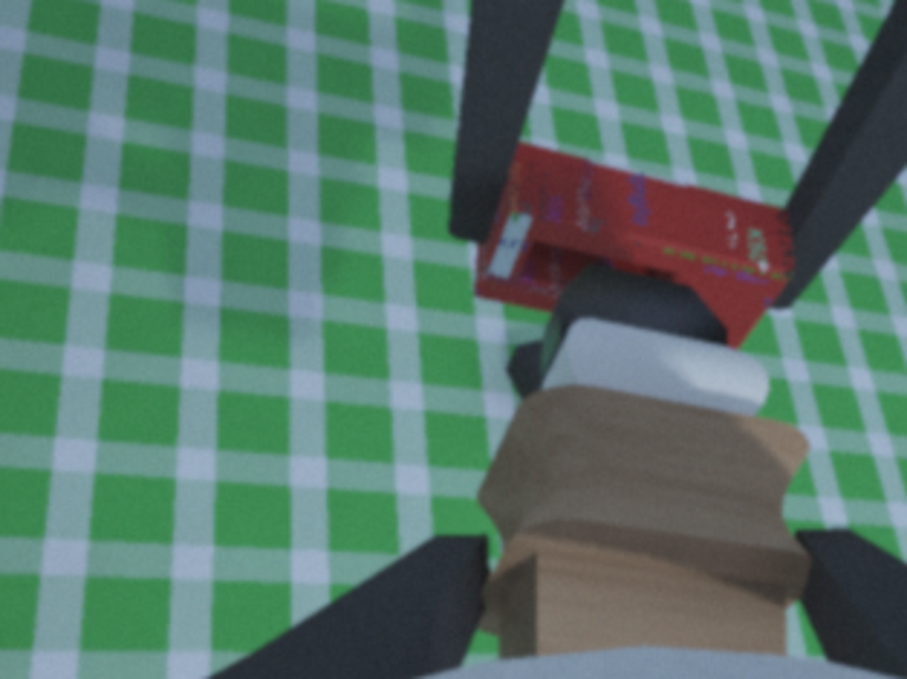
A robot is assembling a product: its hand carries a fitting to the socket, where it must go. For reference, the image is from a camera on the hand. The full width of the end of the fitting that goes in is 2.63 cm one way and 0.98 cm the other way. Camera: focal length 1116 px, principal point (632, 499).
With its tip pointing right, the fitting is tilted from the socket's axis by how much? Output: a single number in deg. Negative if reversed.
0.6

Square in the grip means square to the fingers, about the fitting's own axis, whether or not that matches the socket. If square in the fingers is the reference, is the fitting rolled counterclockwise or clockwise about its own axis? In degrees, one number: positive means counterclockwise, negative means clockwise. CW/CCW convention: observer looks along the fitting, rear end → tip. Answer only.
-20.2

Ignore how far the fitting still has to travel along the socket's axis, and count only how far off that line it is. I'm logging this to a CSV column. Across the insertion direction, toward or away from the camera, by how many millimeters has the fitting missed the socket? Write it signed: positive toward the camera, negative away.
20.2

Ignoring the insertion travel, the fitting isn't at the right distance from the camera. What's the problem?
It's too close to the camera.
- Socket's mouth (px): (597, 277)
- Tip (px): (634, 286)
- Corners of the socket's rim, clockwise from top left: (533, 243), (676, 275), (656, 309), (518, 279)
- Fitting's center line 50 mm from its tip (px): (638, 577)
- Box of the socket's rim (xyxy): [518, 243, 676, 309]
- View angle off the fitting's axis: 50.3°
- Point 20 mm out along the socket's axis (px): (598, 368)
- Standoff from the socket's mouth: 0.0189 m
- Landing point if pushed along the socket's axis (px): (631, 196)
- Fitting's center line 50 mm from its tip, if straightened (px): (642, 577)
